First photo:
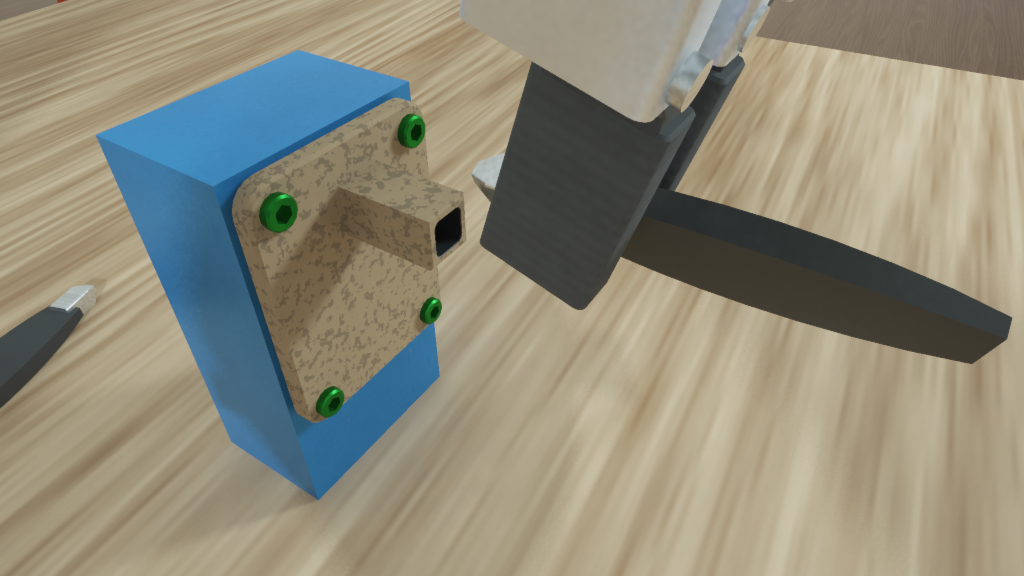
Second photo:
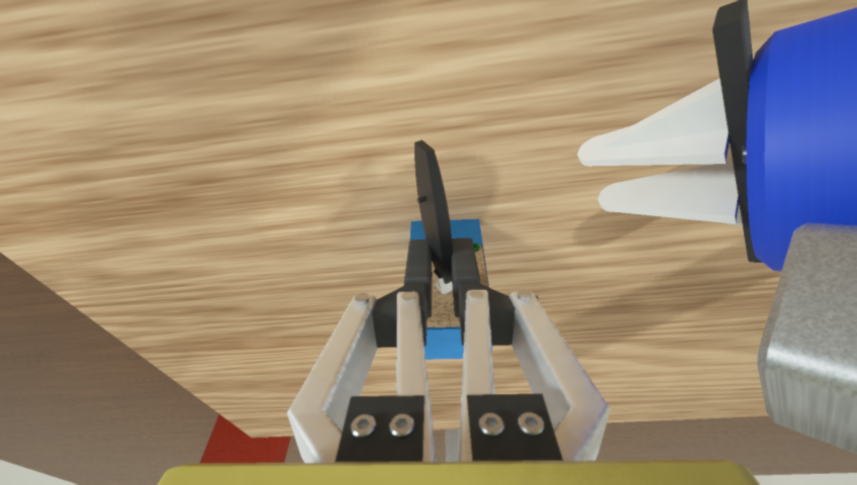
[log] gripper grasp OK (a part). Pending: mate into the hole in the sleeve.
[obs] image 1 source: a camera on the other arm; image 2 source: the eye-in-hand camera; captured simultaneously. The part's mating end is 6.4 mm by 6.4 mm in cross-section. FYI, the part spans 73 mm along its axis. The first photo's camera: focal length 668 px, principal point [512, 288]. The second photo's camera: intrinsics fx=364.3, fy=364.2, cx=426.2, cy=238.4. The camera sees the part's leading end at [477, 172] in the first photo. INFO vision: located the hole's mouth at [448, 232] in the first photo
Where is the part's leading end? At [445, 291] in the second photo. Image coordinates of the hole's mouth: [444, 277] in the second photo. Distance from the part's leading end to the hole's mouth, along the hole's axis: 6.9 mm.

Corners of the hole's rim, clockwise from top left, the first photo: [434, 225], [460, 205], [462, 238], [437, 259]
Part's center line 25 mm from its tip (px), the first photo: [624, 221]
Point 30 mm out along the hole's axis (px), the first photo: [600, 292]
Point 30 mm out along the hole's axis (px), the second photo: [443, 233]
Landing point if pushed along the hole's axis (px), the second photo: [445, 300]
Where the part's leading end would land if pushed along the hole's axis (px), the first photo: [442, 160]
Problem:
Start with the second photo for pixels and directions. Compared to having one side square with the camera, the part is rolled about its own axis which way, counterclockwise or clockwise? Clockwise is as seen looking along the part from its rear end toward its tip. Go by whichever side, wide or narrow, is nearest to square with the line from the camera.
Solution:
Counterclockwise
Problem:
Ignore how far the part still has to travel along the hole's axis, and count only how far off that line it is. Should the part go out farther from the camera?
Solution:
Yes
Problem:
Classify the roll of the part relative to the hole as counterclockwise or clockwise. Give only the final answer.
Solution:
Counterclockwise
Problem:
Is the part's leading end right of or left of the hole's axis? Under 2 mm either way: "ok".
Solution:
ok
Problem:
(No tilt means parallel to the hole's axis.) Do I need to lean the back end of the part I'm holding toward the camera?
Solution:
Yes.
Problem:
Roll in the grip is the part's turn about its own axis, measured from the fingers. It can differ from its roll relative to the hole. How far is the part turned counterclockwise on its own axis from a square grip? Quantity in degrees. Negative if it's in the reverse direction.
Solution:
26
